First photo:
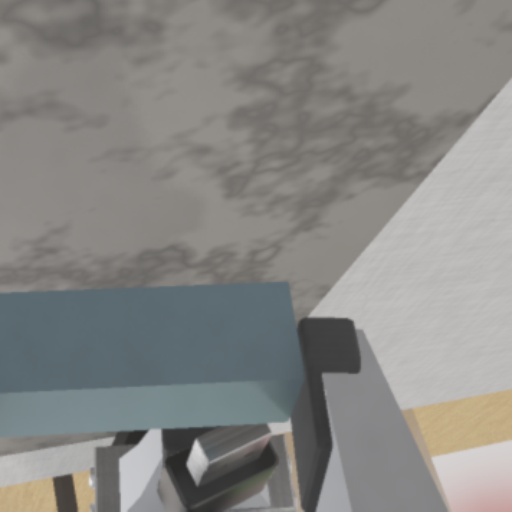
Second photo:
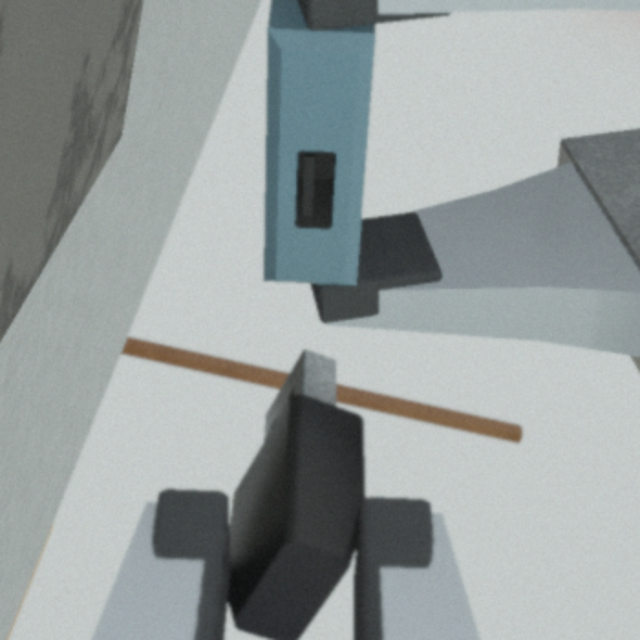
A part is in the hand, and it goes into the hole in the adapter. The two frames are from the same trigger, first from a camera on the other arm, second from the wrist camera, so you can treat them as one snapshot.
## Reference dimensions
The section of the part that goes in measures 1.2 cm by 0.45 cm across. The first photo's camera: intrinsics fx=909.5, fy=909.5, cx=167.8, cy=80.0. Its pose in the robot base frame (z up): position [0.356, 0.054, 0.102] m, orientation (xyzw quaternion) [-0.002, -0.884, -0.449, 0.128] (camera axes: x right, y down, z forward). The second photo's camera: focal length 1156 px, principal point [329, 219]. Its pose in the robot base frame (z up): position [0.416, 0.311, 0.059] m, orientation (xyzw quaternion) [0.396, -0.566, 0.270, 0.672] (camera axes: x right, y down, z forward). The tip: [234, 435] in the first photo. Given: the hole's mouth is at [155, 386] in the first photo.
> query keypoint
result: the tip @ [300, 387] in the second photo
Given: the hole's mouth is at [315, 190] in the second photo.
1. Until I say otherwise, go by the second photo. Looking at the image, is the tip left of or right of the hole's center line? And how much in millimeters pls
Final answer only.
left, 0.9 mm

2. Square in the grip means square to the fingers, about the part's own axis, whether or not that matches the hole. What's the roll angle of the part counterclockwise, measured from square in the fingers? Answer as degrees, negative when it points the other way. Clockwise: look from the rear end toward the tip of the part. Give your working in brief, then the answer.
Across its tip, its midline runs from [284, 381] to [317, 392]
Square in the fingers, that would run from [282, 386] to [318, 387]
So it's rolled about 22° clockwise
Answer: -22

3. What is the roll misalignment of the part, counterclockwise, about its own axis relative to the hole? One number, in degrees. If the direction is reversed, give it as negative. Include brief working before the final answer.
Across its tip, its midline runs from [284, 381] to [317, 392]
Matched to the hole, that would run from [282, 386] to [318, 387]
So it's rolled about 22° clockwise
Answer: -22

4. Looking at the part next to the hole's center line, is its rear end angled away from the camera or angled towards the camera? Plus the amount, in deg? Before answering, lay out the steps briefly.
Tip at [300, 387]
30 mm back along its center line: [291, 581]
If it were straight, that would be at [291, 594]
The difference has a component of 11.6 px towards the camera
At about 5.99 px/mm, that's 11.6 / 5.99 = 1.9 mm
Its rear end leans asin(1.9 / 30) = 4° that way, so its tip points away from the camera
Answer: towards, 4°

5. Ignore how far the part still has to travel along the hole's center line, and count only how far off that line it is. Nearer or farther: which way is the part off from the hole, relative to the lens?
Farther
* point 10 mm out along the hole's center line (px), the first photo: [152, 414]
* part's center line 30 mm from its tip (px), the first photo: [207, 494]
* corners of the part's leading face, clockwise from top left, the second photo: [303, 346], [337, 359], [297, 425], [264, 414]
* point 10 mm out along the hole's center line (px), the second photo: [313, 236]
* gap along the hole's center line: 22.9 mm
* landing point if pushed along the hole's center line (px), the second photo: [305, 270]
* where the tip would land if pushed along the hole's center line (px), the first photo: [251, 376]
